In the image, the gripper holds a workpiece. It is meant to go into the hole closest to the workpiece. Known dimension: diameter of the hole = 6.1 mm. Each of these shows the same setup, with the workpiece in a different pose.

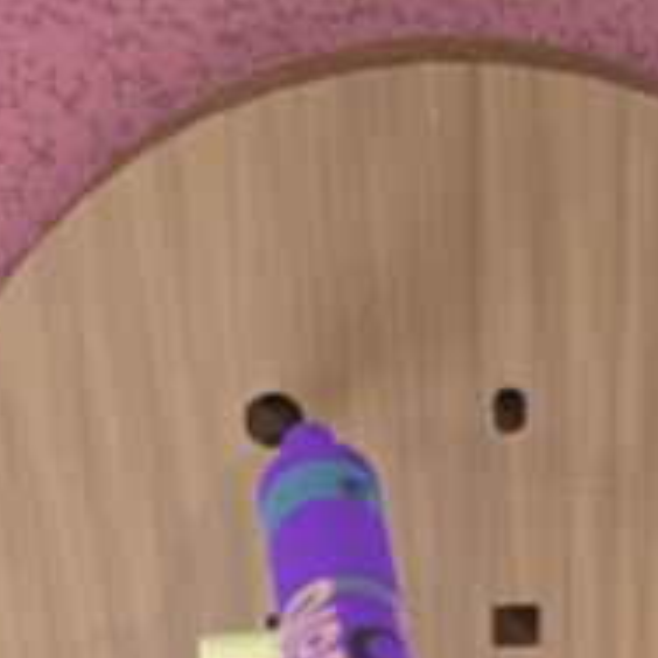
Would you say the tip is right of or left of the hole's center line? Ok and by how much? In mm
3.9 mm right

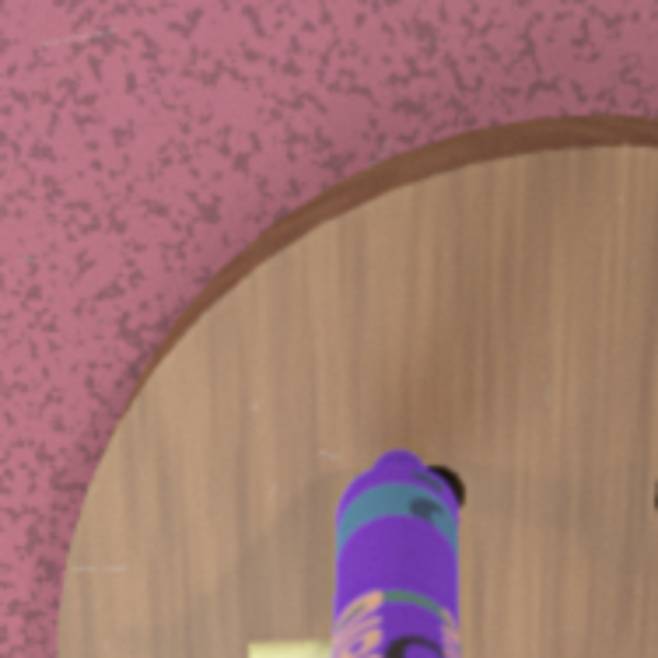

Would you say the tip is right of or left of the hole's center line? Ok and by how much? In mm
3.6 mm left

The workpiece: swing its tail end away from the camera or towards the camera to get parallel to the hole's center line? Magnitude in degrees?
2° away

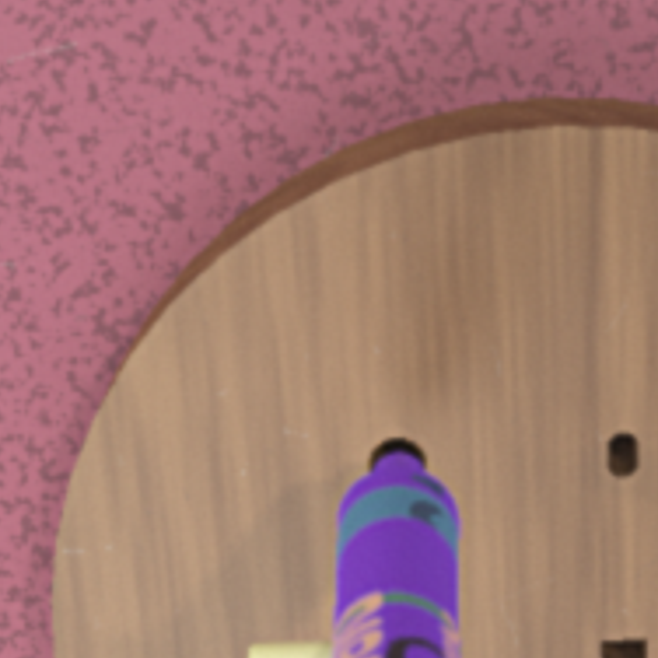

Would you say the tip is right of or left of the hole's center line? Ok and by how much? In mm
0.2 mm right

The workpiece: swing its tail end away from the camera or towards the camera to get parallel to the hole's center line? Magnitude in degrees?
2° away

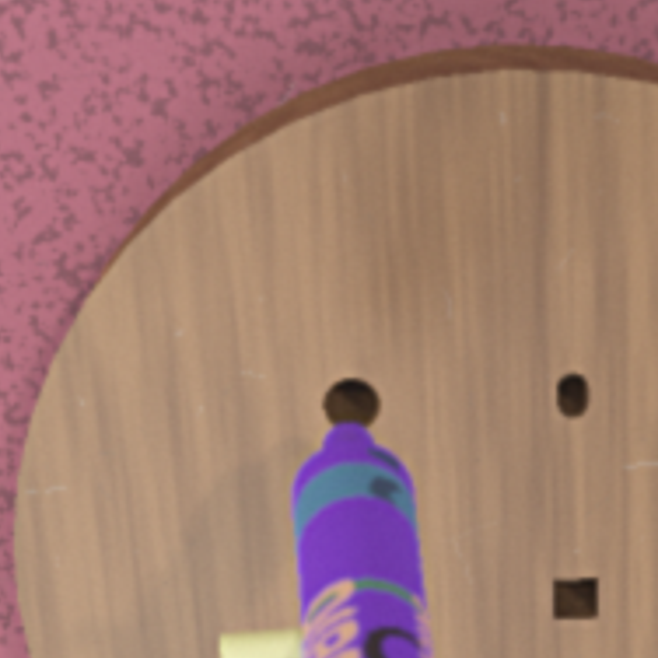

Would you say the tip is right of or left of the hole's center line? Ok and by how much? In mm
0.1 mm right

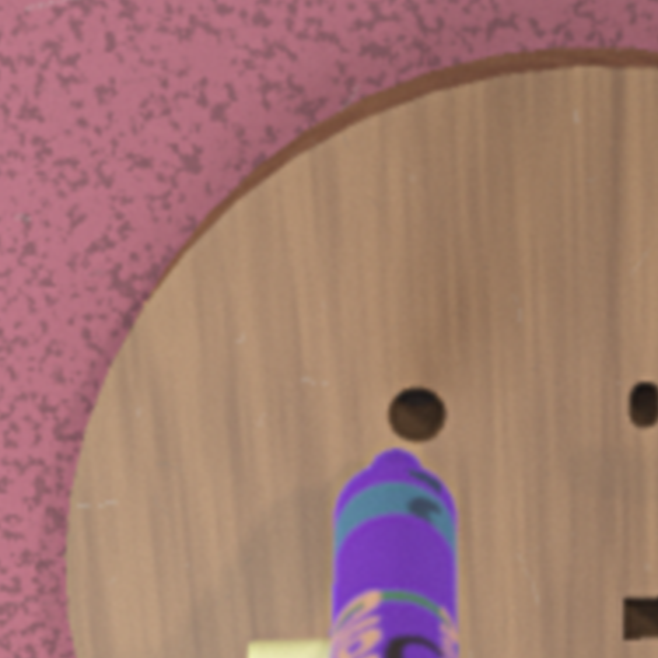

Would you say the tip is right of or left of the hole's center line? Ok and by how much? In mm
2.1 mm left

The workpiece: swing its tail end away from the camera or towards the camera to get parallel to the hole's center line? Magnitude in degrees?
0°

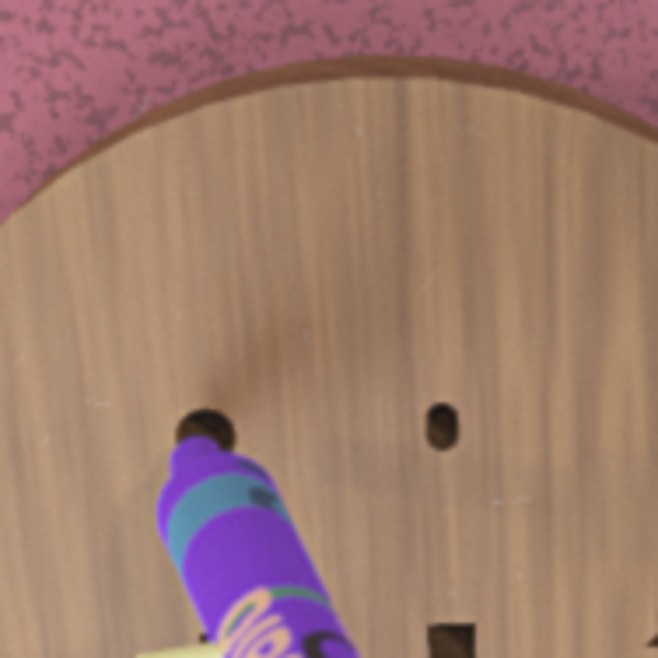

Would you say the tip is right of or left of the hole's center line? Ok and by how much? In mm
0.2 mm left

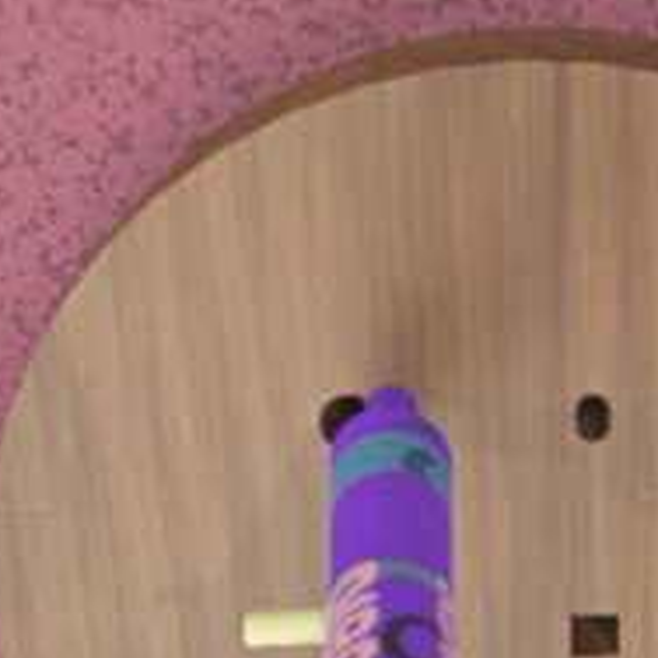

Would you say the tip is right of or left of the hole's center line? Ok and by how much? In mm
3.6 mm right

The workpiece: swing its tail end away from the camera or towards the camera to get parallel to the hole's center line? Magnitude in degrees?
0°

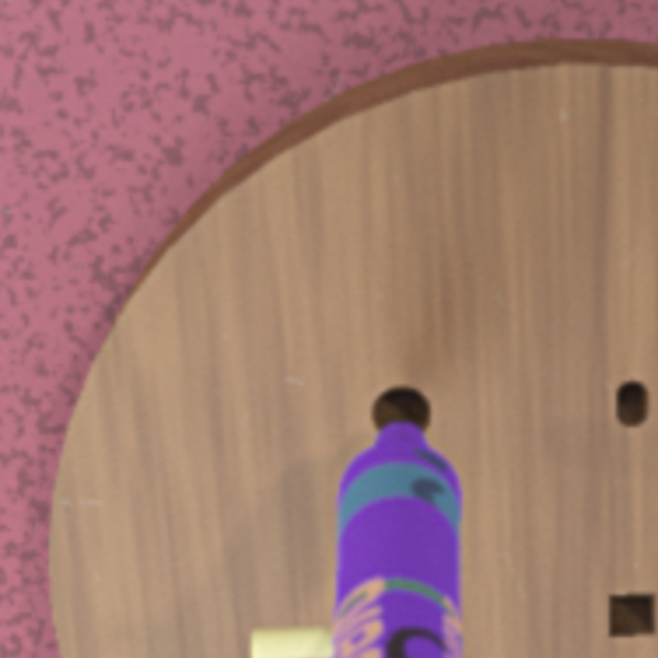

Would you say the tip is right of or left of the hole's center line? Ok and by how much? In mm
0.0 mm

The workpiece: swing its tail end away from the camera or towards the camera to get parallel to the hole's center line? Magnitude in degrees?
0°
